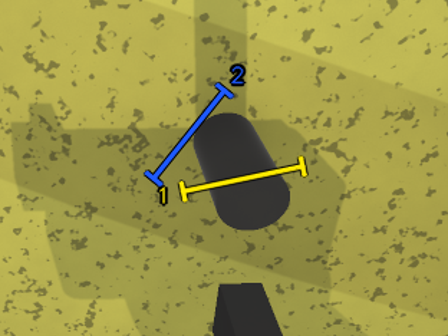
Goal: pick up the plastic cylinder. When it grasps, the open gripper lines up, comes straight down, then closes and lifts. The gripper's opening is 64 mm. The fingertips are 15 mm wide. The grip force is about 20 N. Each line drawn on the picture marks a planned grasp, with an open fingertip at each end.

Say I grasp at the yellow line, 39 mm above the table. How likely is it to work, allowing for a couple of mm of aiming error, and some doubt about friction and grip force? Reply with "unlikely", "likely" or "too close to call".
likely
